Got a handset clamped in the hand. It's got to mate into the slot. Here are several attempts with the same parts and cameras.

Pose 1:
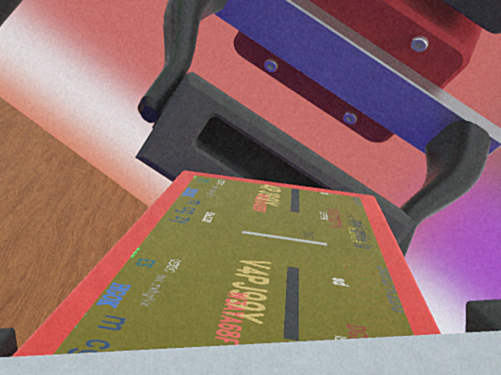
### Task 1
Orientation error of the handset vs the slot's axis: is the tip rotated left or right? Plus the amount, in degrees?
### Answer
4.2° right
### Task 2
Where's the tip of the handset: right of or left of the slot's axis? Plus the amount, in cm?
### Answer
0.19 cm left
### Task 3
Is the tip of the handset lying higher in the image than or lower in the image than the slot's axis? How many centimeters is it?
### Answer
0.31 cm lower
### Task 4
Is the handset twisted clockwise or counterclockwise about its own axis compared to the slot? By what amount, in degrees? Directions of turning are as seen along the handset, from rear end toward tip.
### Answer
26.2° counterclockwise
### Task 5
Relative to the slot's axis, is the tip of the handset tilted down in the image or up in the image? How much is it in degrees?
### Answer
1.3° up
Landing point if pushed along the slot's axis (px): (271,191)
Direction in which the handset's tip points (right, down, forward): [0.22, -0.30, 0.93]
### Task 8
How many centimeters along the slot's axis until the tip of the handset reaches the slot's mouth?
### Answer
Can't tell exactly when looking along the axis: roughly 0.30 to 2.40 cm. A side view would settle it.

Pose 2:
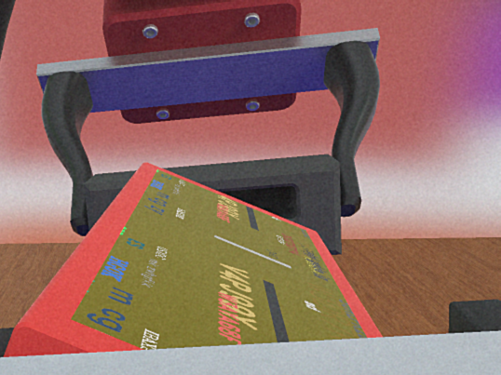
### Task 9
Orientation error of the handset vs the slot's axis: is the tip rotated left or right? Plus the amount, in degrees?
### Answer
0.0°
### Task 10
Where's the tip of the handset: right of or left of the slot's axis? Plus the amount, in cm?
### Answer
0.39 cm right
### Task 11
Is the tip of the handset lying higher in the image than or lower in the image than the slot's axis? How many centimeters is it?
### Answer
0.35 cm higher
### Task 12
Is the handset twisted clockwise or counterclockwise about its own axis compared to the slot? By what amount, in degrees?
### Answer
27.2° clockwise
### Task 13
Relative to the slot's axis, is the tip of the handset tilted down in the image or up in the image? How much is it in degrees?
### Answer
0.0°
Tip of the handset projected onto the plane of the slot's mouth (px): (223,197)
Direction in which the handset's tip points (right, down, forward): [0.11, -0.27, 0.96]
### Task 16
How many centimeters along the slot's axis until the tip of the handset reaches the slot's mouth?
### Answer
Can't tell exactly when looking along the axis: roughly 1.20 to 3.50 cm. A side view would settle it.

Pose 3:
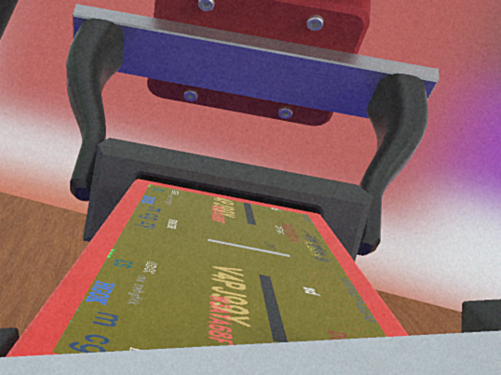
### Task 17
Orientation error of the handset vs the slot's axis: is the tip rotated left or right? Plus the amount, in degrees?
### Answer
0.1° left
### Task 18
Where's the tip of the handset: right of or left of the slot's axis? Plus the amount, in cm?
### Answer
0.01 cm left
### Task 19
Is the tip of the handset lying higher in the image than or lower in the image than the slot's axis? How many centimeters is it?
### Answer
0.01 cm lower
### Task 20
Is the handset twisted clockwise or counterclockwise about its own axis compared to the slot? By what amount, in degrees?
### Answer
0.0°
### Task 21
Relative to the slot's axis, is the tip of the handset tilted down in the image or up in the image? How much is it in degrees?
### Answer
0.0°
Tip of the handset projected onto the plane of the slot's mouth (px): (224,209)
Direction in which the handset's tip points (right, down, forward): [0.11, -0.27, 0.96]
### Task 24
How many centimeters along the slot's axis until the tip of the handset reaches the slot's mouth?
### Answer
Can't tell exactly when looking along the axis: roughly 0.00 to 1.70 cm. A side view would settle it.
